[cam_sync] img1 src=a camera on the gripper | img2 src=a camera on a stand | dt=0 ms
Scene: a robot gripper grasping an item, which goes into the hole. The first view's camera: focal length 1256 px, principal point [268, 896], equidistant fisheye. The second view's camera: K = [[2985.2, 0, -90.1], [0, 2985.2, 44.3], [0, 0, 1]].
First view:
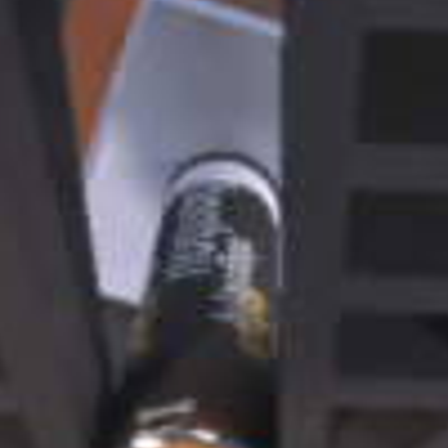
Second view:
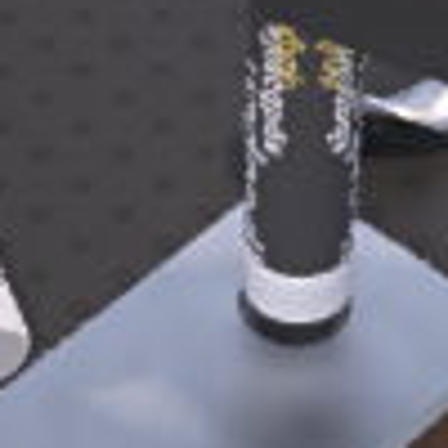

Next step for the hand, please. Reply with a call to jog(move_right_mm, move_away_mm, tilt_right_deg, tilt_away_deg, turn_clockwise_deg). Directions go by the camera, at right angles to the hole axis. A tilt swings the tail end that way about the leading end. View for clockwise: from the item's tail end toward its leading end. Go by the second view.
jog(-0.2, 0.1, 0, 0, 0)
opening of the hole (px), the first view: [221, 205]
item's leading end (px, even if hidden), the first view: [221, 210]
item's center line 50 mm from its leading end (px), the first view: [203, 351]
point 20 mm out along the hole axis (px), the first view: [216, 249]
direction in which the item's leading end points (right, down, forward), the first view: [0.00, -0.75, 0.66]
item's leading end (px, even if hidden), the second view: [297, 286]
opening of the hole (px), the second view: [294, 303]
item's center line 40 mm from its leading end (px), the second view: [304, 83]
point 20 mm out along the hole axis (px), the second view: [298, 206]
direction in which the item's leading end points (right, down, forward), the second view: [0.06, 0.73, 0.68]
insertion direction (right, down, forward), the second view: [0.06, 0.73, 0.68]
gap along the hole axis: 3.6 mm
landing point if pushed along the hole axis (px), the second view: [296, 303]
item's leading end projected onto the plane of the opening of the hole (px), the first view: [221, 203]
